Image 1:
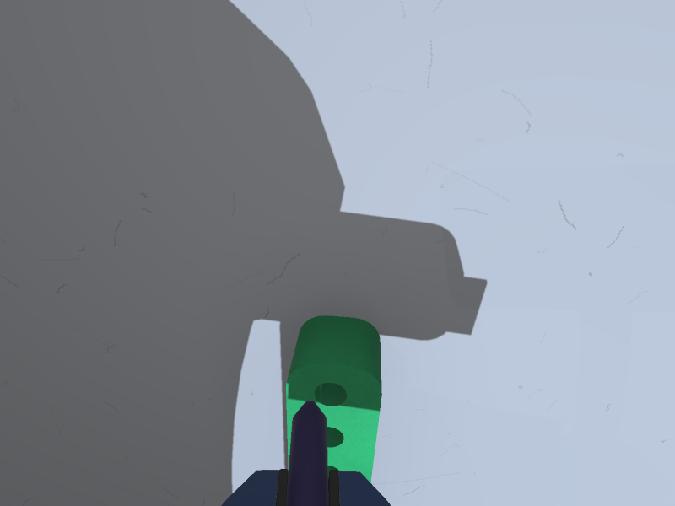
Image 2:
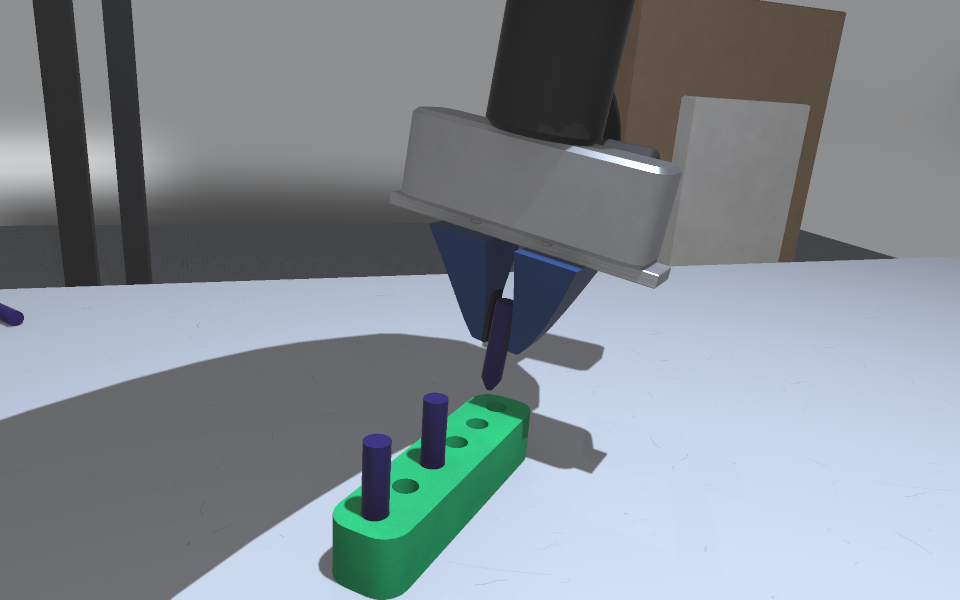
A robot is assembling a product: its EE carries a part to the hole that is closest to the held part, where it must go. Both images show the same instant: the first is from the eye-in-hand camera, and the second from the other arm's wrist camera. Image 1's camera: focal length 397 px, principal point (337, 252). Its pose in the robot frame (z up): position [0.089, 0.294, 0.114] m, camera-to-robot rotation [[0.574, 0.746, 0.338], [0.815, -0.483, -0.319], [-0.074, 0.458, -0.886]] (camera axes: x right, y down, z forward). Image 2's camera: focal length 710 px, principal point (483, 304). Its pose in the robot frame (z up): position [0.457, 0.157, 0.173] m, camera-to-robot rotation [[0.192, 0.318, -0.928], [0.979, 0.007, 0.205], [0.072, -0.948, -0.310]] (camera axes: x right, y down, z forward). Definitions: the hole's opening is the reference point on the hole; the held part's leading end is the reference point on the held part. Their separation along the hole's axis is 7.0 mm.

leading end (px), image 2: (489, 388)
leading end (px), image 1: (310, 404)
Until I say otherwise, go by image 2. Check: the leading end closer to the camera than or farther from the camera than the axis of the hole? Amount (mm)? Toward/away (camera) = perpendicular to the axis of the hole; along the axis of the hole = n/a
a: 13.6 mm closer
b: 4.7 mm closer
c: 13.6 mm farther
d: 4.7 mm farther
d
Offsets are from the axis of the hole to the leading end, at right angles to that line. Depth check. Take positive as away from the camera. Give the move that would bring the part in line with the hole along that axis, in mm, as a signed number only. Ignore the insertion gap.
-4.7
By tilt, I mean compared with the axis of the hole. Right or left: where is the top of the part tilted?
right
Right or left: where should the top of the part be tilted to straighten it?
left
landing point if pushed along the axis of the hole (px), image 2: (488, 401)
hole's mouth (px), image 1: (330, 394)
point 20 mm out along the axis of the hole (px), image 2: (499, 367)
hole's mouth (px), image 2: (496, 407)
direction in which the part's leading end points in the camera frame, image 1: [-0.04, -0.45, 0.89]
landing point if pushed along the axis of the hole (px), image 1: (313, 387)
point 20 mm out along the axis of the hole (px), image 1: (323, 452)
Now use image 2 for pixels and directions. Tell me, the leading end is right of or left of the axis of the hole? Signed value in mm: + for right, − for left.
-4.0
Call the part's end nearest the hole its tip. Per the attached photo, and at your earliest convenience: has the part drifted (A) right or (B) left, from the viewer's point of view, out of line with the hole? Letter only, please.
B
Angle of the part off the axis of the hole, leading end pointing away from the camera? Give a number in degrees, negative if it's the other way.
2
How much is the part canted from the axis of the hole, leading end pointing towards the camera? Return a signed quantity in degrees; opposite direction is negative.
-2
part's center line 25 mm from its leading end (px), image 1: (307, 487)
